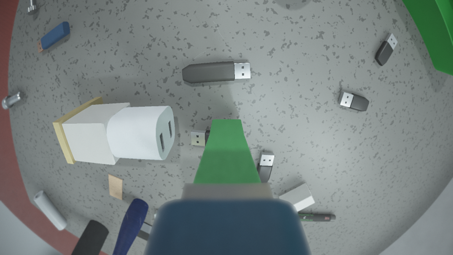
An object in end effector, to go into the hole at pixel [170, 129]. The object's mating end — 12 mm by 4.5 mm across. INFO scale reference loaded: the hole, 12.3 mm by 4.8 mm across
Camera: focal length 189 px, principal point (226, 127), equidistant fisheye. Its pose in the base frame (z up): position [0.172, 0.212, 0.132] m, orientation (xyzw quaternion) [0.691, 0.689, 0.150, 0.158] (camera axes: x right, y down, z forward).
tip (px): (191, 137)
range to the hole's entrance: 13.6 cm

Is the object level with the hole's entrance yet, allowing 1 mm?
no
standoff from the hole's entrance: 10.9 mm
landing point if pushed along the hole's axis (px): (178, 137)

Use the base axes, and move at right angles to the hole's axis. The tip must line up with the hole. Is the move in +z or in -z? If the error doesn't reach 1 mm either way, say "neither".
+z

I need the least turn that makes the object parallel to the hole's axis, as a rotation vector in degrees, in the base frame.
[-6, 0, 3]

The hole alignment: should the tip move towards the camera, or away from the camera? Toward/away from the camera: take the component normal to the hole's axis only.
towards

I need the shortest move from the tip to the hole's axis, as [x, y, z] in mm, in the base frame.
[-15.9, 0.0, 18.3]

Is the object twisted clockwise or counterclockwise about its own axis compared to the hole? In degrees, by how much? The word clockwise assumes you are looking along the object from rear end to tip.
Hard to tell from this view: probably between 22 degrees clockwise and 10 degrees counterclockwise. I'd look again from closer, or from another side.

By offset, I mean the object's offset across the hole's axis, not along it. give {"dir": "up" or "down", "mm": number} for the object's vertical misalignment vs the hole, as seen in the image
{"dir": "down", "mm": 5.8}

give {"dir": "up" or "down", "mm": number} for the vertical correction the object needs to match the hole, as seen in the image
{"dir": "up", "mm": 5.8}

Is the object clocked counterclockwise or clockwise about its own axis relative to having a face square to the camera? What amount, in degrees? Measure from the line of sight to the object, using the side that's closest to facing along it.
Unclear from this view: somewhere between 26 degrees counterclockwise and 58 degrees counterclockwise. A closer look or another angle would help.
